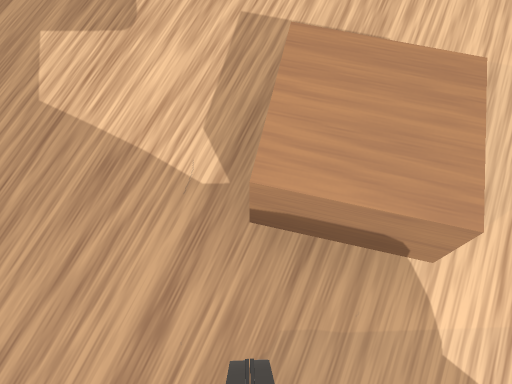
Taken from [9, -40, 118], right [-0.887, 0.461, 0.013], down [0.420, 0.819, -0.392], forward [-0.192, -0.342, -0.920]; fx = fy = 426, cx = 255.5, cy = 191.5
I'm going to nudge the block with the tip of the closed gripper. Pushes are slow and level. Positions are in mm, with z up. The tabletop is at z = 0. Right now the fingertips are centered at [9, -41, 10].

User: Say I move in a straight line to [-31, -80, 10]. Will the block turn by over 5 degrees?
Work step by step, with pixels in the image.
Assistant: The push goes from [249, 367] to [311, 165].
In the image, it goes mostly up.
The center of mass is at [362, 143]. Projected to the push's height, it's at [359, 151].
The push's line passes left of the center of mass.
Pushing up, left of the center of mass, turns it clockwise.
Answer: Yes.
